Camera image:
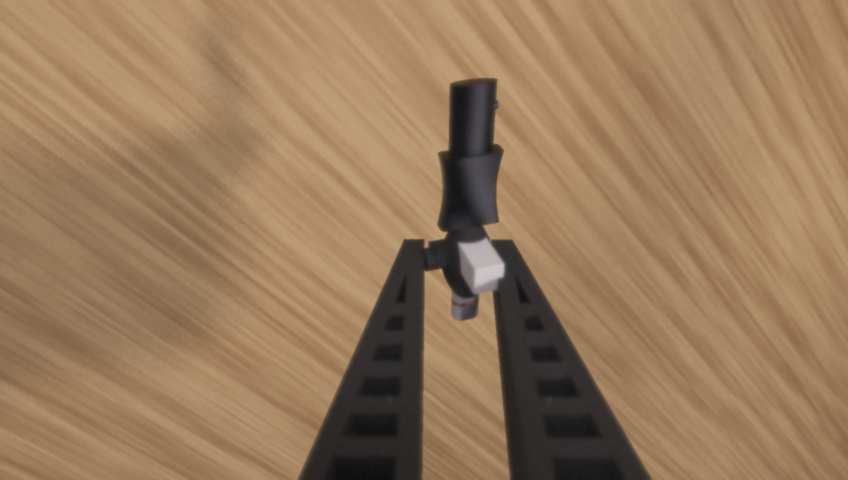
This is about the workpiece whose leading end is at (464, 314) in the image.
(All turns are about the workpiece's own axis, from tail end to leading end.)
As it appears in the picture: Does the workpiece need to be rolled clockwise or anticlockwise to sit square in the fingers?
clockwise
